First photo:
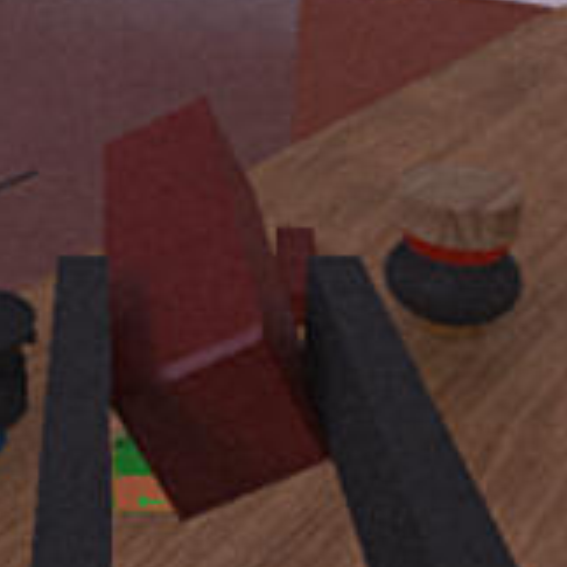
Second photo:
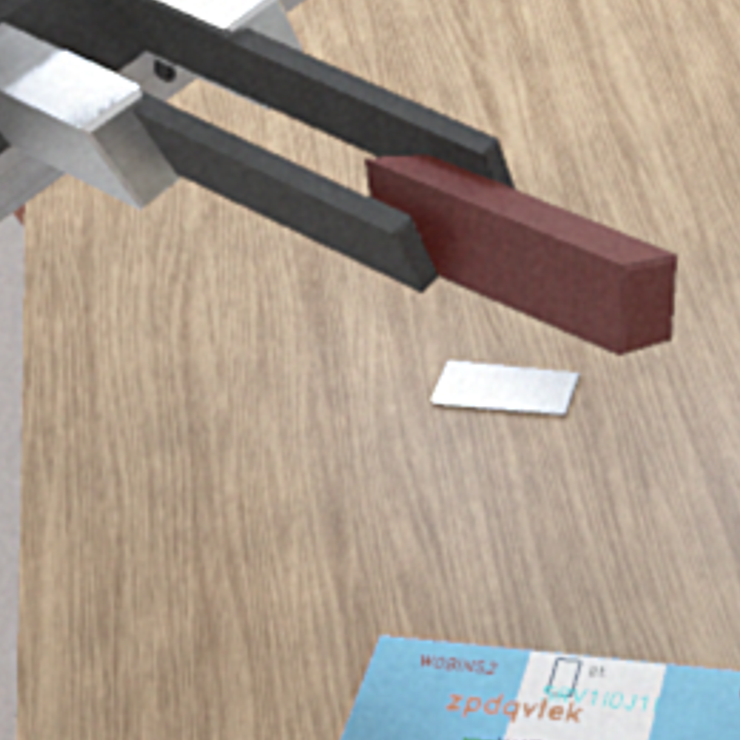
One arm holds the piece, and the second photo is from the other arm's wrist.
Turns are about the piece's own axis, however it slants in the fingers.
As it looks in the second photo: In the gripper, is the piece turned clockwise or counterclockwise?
Clockwise

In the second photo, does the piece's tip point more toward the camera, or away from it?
Toward

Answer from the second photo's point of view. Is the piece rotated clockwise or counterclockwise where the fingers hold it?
Clockwise

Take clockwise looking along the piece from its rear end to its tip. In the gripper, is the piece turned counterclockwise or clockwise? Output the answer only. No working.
Counterclockwise

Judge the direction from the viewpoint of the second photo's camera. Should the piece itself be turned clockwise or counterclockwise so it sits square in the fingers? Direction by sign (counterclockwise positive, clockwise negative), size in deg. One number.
28
